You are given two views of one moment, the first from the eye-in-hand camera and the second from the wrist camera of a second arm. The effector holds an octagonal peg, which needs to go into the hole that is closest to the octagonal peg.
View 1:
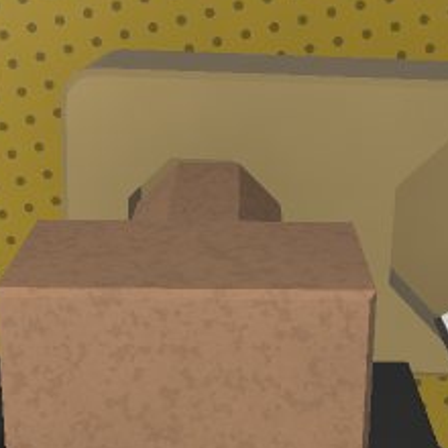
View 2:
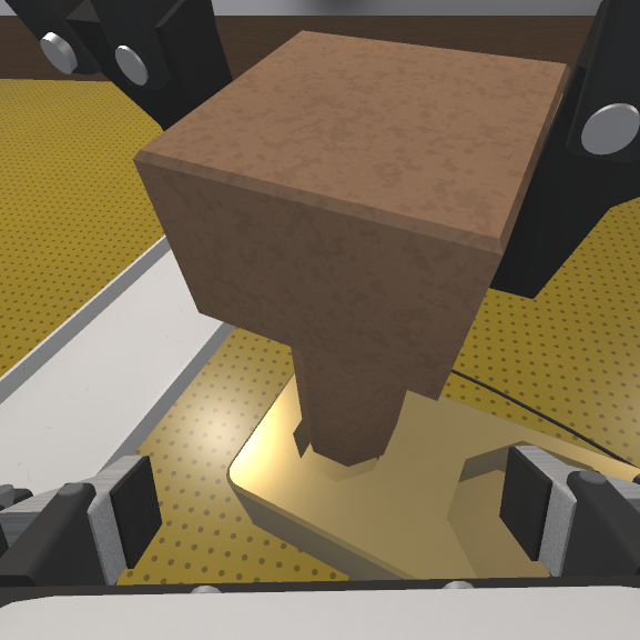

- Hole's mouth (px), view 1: [199, 229]
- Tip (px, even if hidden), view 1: [209, 229]
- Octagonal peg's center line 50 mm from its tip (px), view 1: [201, 311]
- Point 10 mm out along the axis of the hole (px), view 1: [197, 241]
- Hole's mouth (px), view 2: [339, 436]
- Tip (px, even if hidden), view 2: [349, 423]
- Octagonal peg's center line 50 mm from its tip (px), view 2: [354, 338]
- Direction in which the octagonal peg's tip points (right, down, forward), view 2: [0.04, 0.52, 0.86]
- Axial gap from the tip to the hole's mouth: 8.4 mm
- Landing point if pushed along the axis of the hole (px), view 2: [348, 434]
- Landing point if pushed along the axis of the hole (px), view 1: [210, 220]
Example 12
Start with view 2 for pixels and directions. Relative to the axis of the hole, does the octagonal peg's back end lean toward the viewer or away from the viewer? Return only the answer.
Toward
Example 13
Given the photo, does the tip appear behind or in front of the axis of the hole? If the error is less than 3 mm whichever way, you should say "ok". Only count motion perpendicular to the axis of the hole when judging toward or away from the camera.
ok
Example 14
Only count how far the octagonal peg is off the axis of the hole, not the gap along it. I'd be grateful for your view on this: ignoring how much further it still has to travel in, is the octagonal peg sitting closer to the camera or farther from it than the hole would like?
farther
